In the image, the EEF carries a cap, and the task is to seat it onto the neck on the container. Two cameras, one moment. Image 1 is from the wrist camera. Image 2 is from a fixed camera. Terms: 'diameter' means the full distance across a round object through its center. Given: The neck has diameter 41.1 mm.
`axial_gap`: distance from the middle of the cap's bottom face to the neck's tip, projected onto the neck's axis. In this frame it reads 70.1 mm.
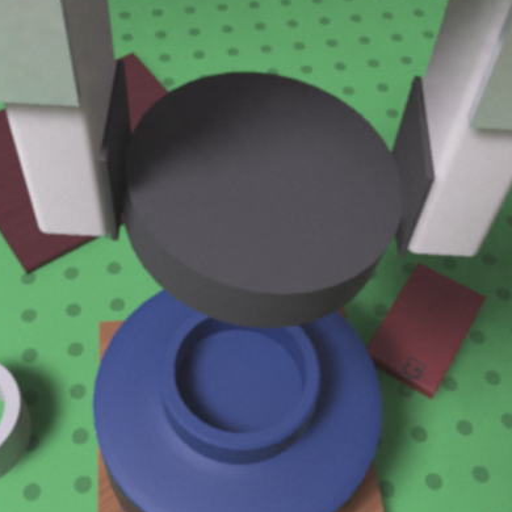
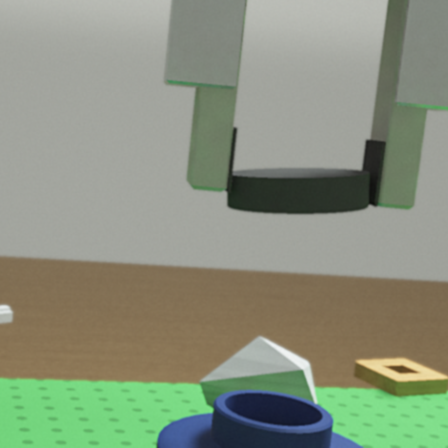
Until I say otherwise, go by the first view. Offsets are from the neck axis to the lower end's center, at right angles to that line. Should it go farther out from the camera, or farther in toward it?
Farther out from the camera, 2.3 mm.

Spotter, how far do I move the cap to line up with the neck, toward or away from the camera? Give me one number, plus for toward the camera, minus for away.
-2.3 mm

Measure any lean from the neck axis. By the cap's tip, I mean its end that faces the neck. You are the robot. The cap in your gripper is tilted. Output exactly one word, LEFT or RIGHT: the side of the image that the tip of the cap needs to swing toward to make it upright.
RIGHT

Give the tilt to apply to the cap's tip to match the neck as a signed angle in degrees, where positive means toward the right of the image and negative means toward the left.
+6°

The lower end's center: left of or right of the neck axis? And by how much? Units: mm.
left, 0.2 mm
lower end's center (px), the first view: [255, 211]
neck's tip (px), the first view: [240, 369]
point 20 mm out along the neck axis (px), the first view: [244, 331]
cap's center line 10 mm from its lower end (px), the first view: [265, 176]
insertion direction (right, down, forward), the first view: [-0.03, 0.58, 0.81]
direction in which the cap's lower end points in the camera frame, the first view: [-0.14, 0.57, 0.81]
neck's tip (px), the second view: [273, 408]
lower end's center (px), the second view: [296, 206]
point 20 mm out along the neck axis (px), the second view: [279, 352]
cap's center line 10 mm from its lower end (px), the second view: [297, 176]
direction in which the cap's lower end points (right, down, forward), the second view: [0.02, 0.99, 0.12]
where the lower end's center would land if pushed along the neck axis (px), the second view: [273, 406]
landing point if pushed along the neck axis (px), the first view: [238, 377]

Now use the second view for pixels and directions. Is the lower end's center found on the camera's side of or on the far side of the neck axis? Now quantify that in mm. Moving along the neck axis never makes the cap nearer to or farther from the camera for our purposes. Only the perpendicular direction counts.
far side, 2.3 mm

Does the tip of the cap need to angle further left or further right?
Further left
